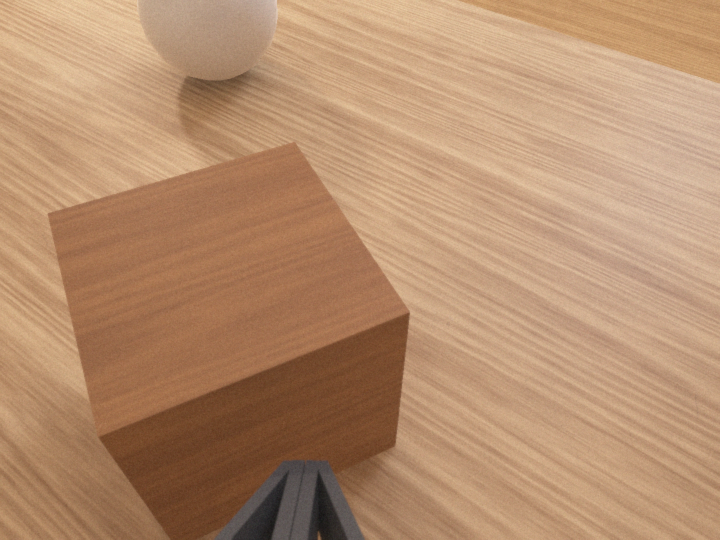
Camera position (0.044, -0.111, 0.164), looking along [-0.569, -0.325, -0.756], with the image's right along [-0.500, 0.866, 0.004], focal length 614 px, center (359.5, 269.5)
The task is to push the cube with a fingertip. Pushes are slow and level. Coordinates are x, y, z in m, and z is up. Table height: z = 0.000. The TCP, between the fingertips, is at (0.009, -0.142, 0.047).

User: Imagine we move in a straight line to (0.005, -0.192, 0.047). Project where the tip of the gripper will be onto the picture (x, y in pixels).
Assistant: (129, 361)

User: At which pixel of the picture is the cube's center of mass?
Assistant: (237, 340)

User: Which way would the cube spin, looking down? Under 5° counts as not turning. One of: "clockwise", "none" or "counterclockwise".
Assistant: clockwise

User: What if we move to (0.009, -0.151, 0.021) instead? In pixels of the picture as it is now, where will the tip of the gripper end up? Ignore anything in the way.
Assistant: (281, 514)

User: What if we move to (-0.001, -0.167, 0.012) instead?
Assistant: (255, 460)

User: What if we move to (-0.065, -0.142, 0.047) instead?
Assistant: (463, 245)

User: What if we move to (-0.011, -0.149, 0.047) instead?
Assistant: (331, 395)
